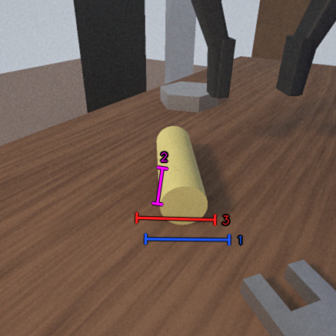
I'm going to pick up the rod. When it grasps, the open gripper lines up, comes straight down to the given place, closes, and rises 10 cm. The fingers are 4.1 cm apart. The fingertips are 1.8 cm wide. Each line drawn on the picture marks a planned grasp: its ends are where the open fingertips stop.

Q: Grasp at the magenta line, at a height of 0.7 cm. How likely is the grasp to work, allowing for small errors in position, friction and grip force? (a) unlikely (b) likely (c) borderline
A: a
